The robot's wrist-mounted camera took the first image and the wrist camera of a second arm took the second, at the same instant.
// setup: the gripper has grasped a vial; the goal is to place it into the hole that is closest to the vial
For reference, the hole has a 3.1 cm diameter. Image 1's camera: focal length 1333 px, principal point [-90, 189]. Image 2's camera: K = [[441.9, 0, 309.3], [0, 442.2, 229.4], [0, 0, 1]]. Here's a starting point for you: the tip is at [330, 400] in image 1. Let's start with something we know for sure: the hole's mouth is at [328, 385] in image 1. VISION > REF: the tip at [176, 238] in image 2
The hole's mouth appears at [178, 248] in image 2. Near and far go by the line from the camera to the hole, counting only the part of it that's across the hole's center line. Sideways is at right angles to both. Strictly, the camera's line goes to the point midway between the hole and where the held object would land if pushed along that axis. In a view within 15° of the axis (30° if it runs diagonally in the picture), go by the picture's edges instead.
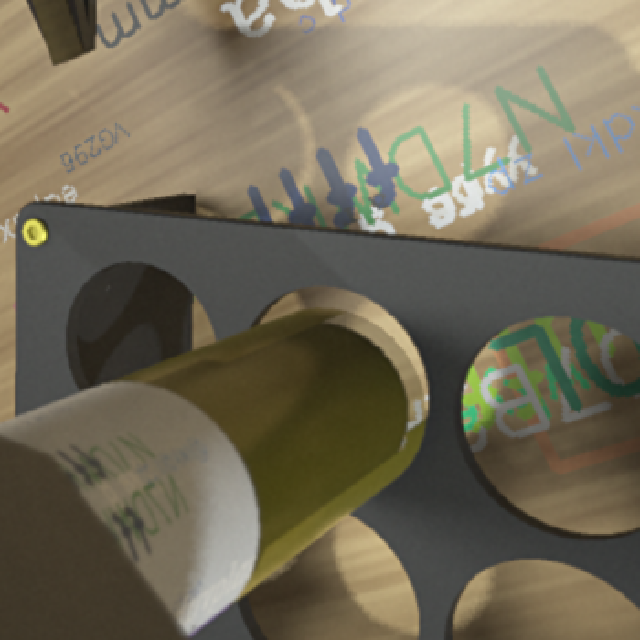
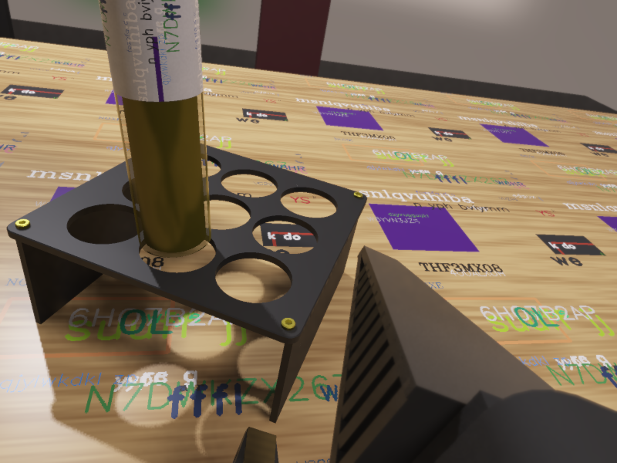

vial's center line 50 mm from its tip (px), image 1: [184, 481]
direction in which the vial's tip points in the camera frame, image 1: [0.61, -0.07, 0.79]
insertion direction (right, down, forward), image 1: [0.68, -0.08, 0.73]
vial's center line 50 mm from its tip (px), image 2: [163, 122]
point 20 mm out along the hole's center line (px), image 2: [178, 207]
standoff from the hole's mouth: 3.4 mm
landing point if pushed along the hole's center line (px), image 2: [176, 245]
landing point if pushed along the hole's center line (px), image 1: [340, 396]
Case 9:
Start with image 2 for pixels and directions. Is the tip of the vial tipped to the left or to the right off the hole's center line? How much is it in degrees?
right, 5°
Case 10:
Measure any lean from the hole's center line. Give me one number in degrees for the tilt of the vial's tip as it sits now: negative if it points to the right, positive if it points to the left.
-5°
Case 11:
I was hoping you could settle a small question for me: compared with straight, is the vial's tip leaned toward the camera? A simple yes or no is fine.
Yes
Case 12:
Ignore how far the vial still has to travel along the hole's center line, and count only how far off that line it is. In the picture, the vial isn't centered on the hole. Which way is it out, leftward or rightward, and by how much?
Leftward, 1.0 mm
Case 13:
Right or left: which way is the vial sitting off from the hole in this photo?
left
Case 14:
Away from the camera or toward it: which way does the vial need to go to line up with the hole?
toward
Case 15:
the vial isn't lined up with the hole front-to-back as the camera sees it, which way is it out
back, away from the camera
